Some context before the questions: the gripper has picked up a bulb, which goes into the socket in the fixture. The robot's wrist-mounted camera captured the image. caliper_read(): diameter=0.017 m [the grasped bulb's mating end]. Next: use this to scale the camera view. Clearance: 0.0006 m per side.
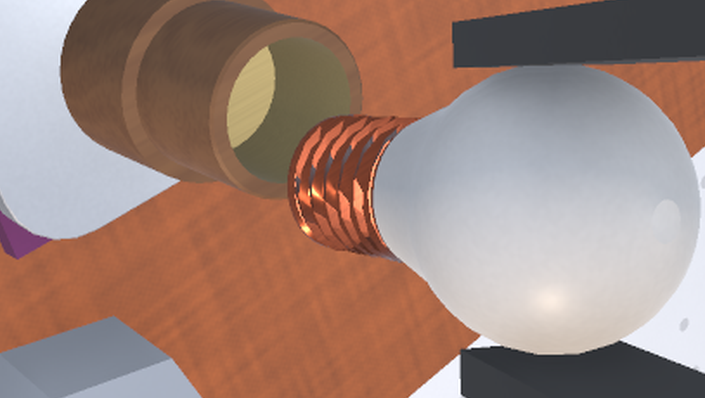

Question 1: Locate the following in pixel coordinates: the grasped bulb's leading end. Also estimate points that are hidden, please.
(339, 181)

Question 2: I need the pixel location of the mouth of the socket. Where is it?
(290, 110)

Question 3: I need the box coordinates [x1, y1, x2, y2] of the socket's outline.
[227, 37, 350, 182]

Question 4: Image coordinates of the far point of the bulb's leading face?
(385, 196)

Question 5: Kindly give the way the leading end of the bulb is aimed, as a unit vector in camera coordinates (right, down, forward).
[-0.66, -0.03, 0.75]

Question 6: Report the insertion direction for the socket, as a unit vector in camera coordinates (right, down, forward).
[-0.64, -0.18, 0.74]

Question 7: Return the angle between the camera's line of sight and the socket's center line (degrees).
37

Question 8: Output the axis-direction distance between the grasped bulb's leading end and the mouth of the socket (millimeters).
4

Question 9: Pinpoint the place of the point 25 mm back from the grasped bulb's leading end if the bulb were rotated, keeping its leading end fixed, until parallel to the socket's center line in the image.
(475, 233)

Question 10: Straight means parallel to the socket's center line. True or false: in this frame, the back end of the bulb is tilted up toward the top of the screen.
True

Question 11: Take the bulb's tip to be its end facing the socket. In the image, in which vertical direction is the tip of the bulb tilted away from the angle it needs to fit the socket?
Down

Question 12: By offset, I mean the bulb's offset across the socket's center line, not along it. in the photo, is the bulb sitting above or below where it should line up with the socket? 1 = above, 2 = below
2

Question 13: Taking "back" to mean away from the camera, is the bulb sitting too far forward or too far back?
too far back
